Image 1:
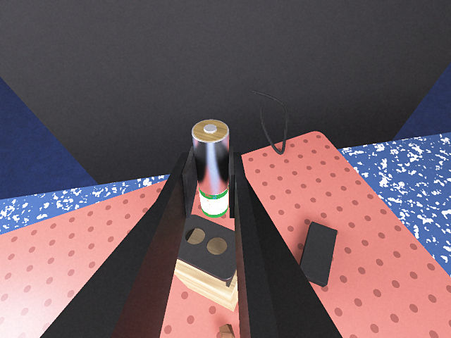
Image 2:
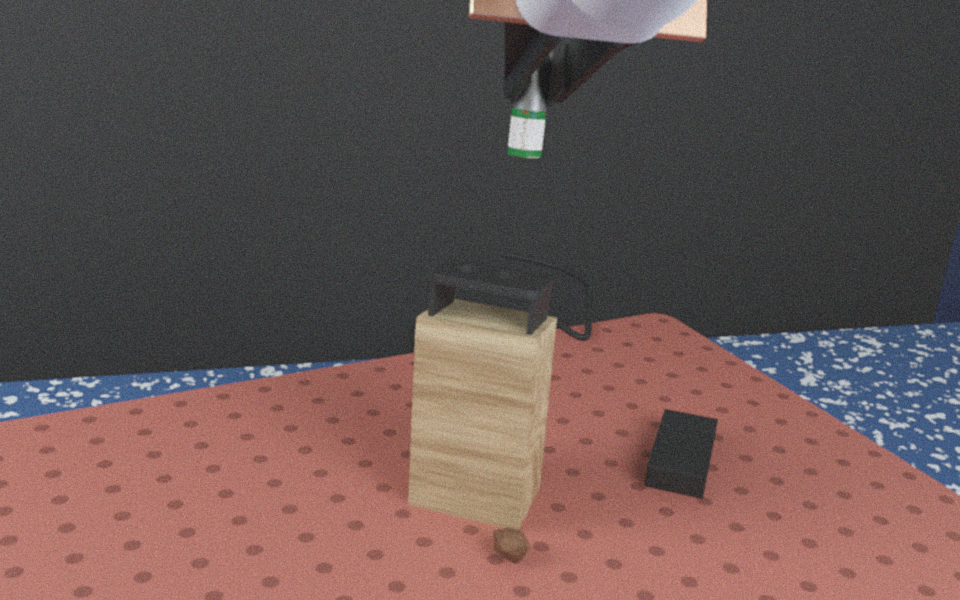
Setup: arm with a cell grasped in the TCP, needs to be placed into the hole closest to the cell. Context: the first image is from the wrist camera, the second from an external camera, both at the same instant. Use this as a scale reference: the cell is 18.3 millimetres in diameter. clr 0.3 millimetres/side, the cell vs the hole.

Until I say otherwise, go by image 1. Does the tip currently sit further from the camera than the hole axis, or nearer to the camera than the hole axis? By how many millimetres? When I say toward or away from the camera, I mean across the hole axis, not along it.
nearer, 5.4 mm
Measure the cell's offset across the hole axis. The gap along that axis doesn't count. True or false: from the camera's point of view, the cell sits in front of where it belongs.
True
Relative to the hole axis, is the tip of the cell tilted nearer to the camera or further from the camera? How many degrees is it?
0 degrees
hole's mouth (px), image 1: [216, 244]
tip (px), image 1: [214, 206]
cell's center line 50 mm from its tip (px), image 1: [211, 152]
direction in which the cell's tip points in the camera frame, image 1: [0.00, 0.69, 0.73]
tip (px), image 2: [524, 155]
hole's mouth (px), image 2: [508, 275]
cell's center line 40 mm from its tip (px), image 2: [532, 81]
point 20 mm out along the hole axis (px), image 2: [511, 241]
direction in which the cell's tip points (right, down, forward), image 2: [-0.10, 0.96, 0.26]
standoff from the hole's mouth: 69.2 mm
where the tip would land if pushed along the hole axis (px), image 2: [510, 278]
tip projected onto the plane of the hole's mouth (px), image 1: [217, 250]
